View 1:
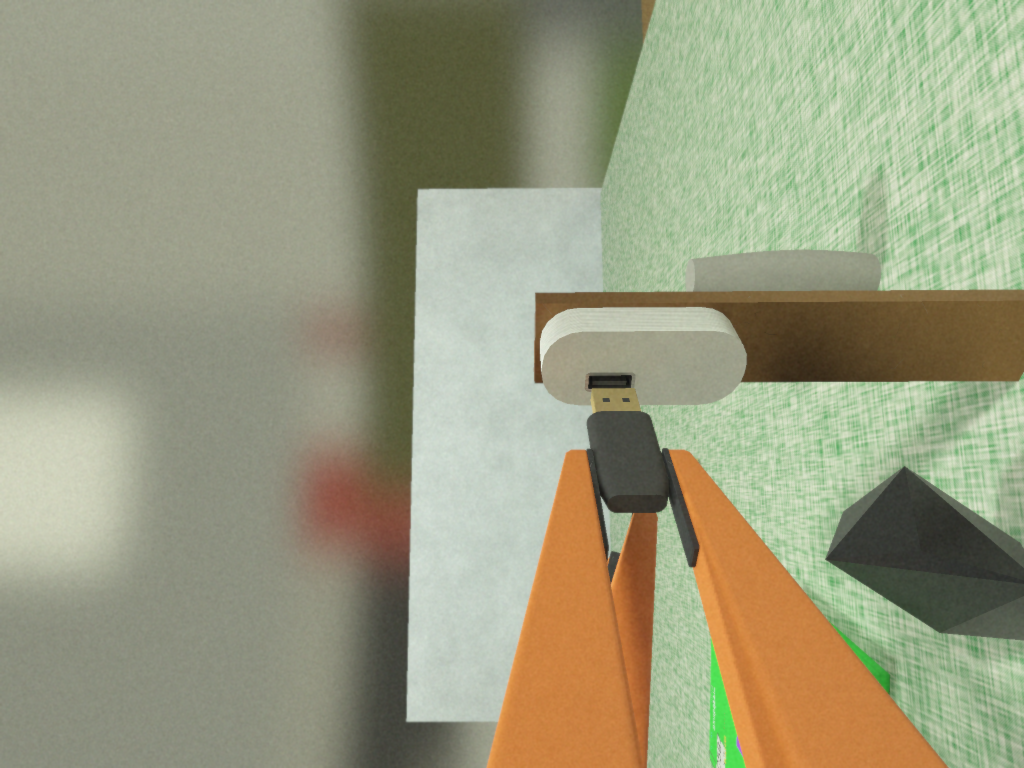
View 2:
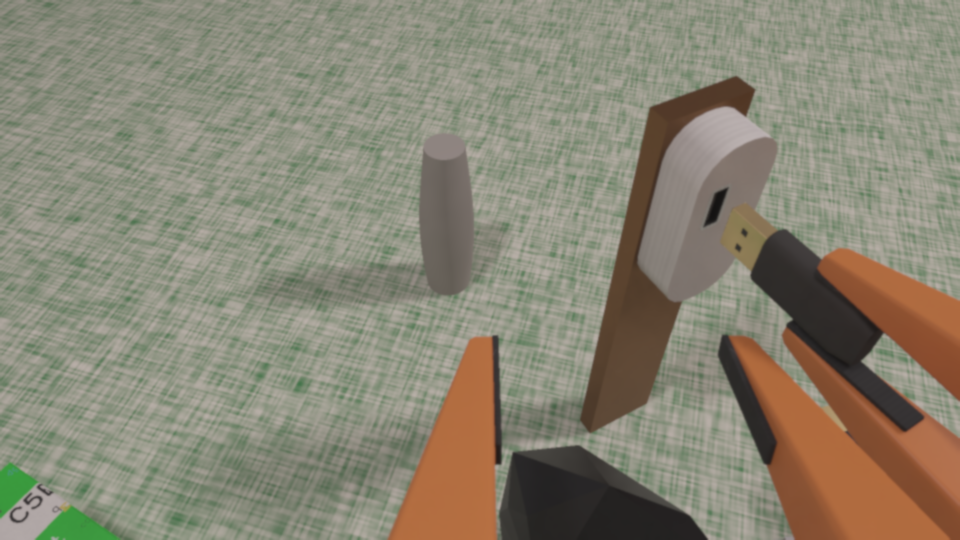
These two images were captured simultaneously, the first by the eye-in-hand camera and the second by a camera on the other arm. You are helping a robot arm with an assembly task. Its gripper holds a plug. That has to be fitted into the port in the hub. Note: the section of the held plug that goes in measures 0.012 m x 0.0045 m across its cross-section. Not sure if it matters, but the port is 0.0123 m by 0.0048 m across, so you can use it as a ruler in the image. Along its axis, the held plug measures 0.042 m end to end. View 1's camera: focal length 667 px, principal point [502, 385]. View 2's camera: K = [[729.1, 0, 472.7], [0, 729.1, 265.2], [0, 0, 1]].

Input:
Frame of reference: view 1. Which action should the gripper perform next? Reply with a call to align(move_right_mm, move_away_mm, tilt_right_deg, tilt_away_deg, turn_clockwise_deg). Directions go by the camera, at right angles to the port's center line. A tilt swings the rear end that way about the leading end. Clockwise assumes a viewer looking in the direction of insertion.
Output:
align(0.0, 0.0, 0, 0, 0)
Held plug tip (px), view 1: [612, 394]
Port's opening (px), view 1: [609, 382]
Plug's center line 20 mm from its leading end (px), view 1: [622, 440]
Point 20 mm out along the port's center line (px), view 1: [619, 425]
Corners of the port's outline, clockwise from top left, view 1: [588, 375], [632, 375], [630, 388], [587, 389]
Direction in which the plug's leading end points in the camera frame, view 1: [0.01, -0.57, 0.82]
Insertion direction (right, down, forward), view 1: [0.01, -0.57, 0.82]
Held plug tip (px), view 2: [732, 222]
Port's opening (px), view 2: [715, 207]
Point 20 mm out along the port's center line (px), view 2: [773, 259]
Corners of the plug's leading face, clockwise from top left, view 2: [731, 207], [745, 201], [732, 236], [718, 242]
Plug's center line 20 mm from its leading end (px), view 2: [792, 276]
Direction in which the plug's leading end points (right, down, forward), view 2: [-0.49, -0.66, 0.58]
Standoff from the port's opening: 6.0 mm
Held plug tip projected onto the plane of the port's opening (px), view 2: [715, 207]
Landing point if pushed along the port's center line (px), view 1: [609, 382]
